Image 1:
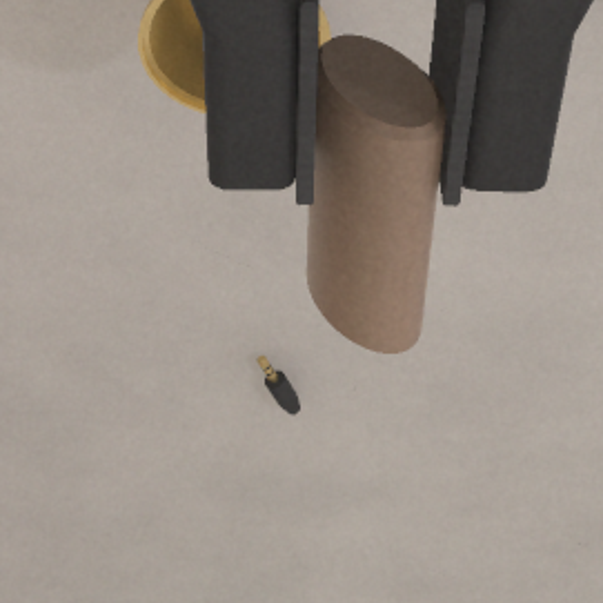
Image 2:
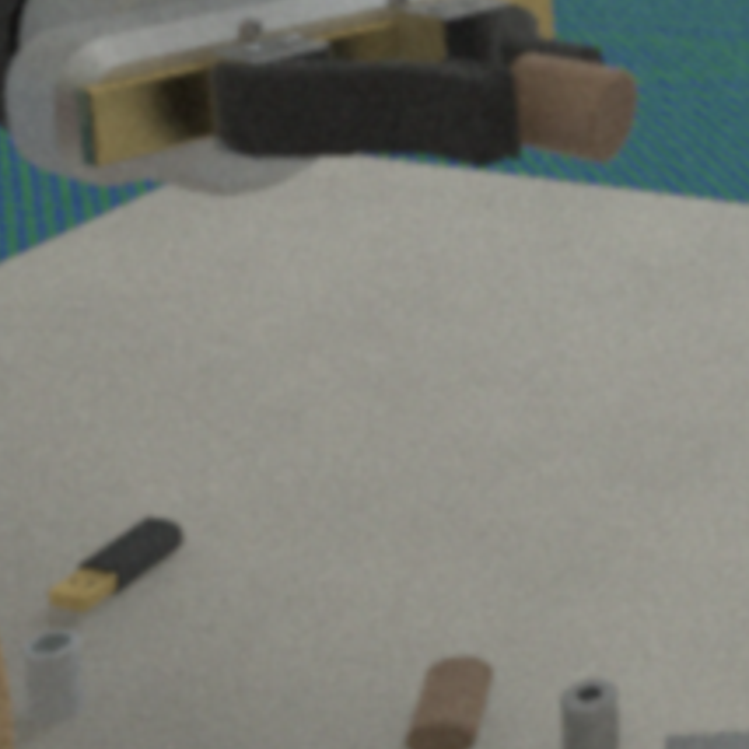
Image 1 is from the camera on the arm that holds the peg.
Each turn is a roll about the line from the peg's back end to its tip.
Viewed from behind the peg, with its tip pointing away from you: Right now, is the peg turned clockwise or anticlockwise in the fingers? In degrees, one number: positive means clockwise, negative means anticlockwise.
-26.5
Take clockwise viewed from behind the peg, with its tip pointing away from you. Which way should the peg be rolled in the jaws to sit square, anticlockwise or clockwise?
Clockwise
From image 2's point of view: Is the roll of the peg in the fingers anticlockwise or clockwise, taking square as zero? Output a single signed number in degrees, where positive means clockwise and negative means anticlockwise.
26.5
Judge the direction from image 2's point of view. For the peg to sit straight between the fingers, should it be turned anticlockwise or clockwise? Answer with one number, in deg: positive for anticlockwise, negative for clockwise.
26.5
